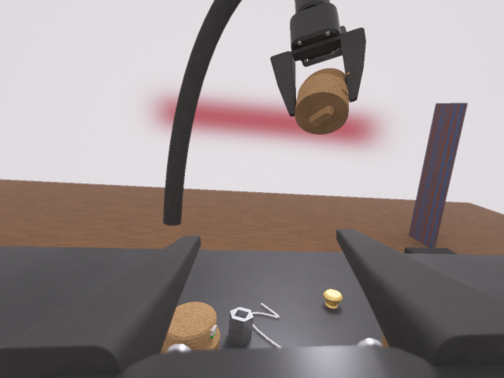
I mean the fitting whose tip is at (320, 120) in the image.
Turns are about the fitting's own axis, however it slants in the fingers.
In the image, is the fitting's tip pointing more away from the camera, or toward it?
Toward
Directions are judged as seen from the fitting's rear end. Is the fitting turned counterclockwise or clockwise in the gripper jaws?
Clockwise
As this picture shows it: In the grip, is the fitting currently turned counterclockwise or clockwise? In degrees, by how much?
Counterclockwise, 23°
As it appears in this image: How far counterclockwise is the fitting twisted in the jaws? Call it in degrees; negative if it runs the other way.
23
